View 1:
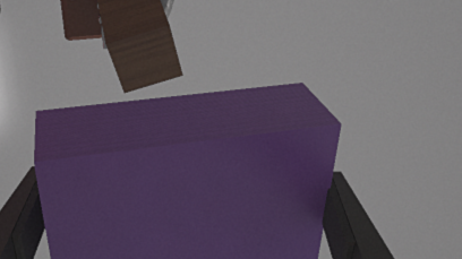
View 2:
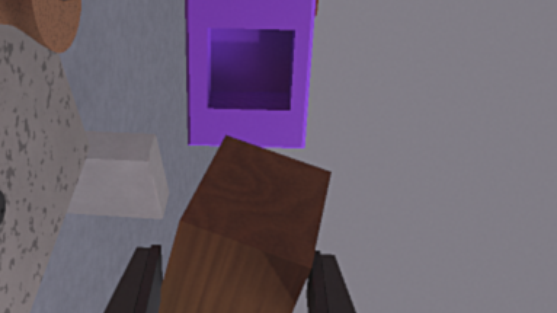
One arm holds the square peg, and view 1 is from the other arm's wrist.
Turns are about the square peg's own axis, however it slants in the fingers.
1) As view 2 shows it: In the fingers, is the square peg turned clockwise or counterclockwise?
Clockwise
